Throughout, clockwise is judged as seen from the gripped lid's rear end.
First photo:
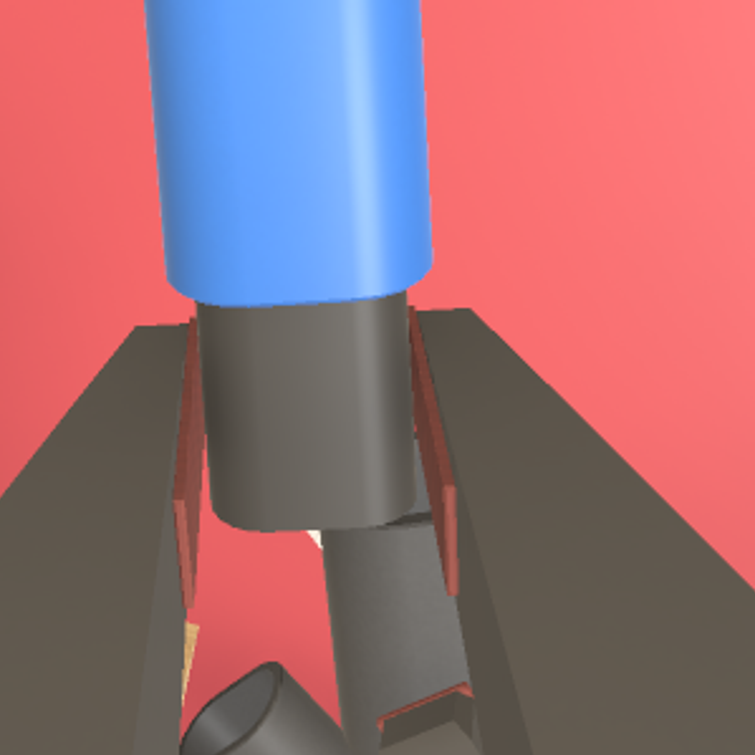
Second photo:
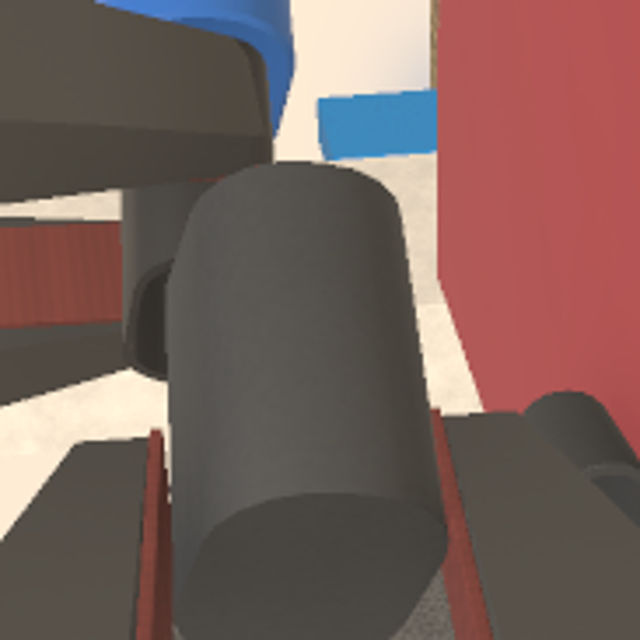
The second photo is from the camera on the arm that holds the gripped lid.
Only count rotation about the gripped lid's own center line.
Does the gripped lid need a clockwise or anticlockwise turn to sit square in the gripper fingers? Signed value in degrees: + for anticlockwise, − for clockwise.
16
